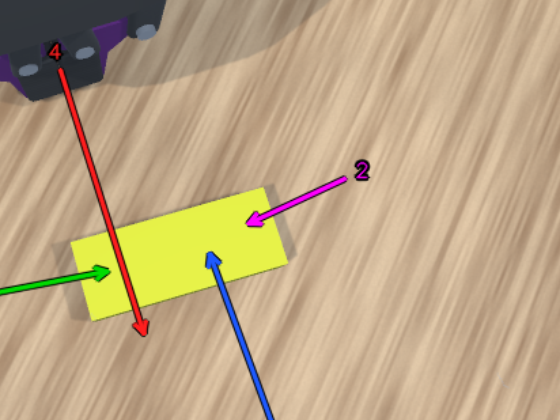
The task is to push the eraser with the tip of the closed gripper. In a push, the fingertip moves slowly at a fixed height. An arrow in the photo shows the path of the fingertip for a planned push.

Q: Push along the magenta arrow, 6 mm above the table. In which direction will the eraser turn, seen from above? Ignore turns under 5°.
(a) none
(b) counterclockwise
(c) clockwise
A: a
